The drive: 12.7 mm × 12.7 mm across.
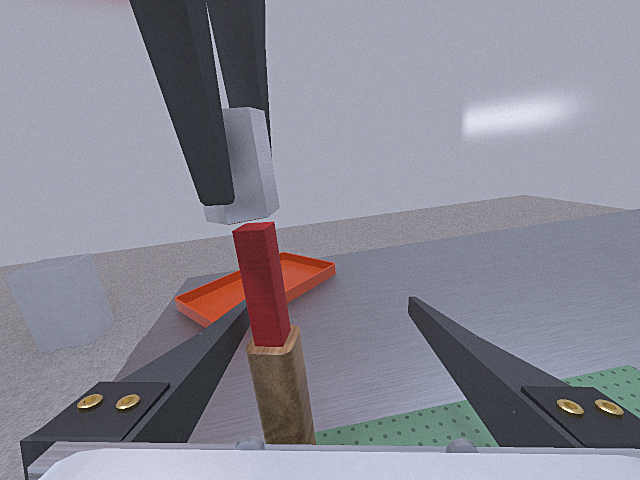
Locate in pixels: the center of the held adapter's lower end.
(244, 214)
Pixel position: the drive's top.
(254, 226)
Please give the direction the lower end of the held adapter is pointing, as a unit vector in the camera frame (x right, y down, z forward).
[0.11, 0.94, 0.32]
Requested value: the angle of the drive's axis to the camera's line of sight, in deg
78°
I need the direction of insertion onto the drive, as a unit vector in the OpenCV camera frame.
[0.10, 0.95, 0.29]
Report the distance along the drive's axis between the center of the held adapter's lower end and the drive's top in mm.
6 mm
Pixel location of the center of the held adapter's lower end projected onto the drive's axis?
(251, 211)
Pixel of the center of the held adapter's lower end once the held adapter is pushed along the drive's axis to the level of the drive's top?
(247, 231)
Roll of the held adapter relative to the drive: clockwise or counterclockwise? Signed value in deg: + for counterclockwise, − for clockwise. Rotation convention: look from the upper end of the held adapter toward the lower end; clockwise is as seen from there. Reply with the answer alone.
0
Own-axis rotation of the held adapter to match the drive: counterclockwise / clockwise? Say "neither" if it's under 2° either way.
neither
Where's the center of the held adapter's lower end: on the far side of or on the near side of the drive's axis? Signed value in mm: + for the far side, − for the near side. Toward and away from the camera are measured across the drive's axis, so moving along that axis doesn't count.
-6
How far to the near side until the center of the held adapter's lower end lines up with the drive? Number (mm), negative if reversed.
-6
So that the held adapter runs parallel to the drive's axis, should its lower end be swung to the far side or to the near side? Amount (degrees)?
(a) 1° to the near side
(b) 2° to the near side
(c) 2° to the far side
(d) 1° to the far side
b
